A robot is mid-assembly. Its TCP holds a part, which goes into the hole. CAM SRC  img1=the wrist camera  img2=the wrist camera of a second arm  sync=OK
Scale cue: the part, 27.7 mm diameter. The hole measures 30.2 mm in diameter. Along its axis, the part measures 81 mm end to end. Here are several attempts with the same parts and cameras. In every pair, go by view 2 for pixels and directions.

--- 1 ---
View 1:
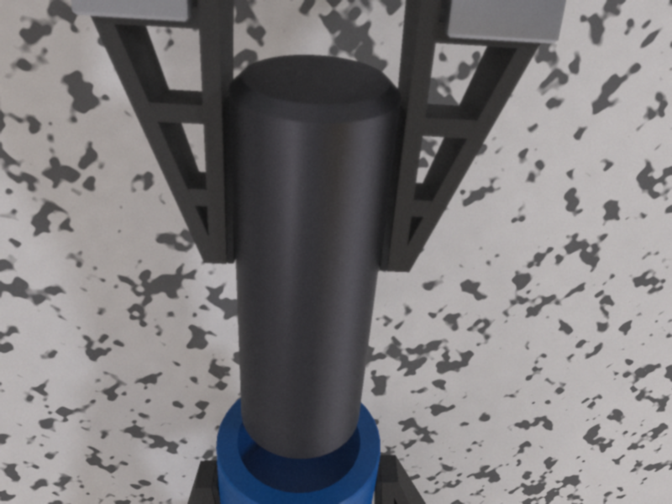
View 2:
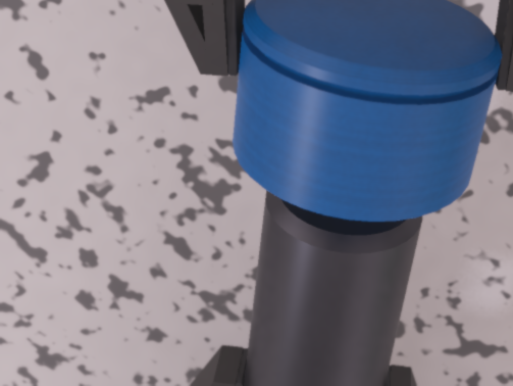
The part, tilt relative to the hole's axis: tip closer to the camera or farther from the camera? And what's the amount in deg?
0°

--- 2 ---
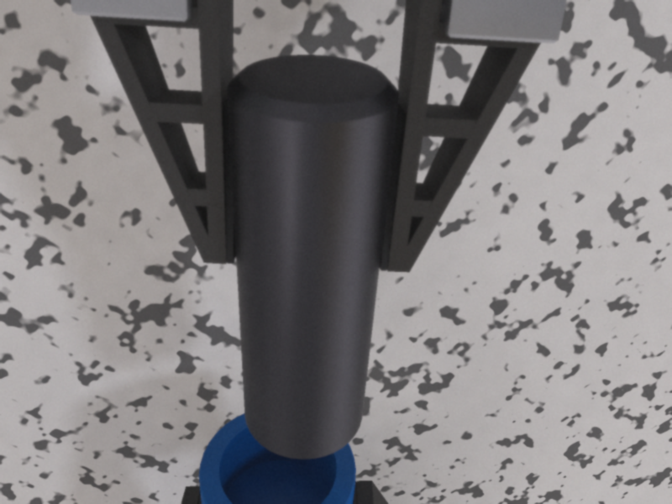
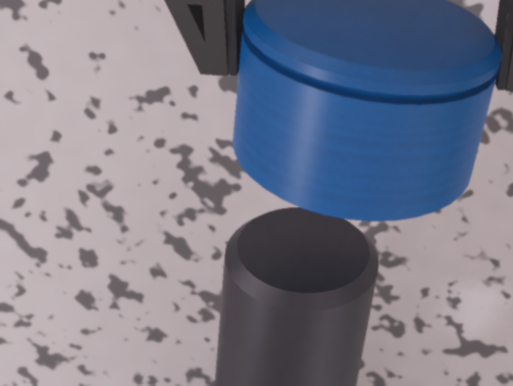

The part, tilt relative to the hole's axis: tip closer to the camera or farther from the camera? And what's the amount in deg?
0°

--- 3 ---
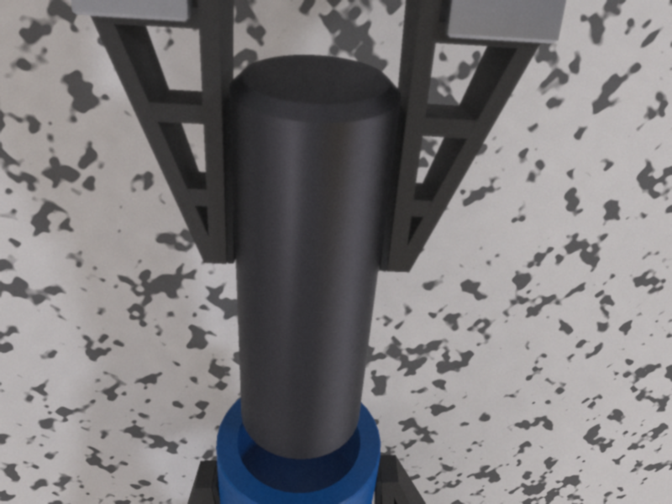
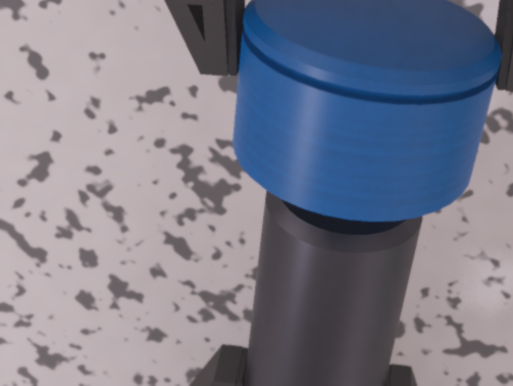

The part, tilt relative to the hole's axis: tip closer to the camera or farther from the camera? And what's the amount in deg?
0°
